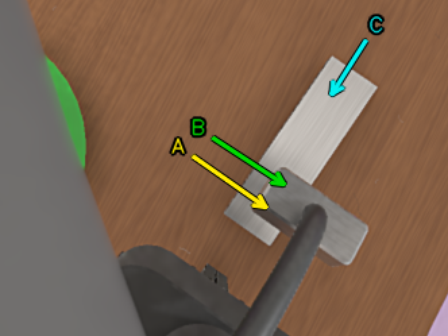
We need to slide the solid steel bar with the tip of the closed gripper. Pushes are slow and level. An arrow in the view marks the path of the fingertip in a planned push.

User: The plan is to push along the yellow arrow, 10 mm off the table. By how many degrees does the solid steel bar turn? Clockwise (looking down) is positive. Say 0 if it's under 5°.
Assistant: -22
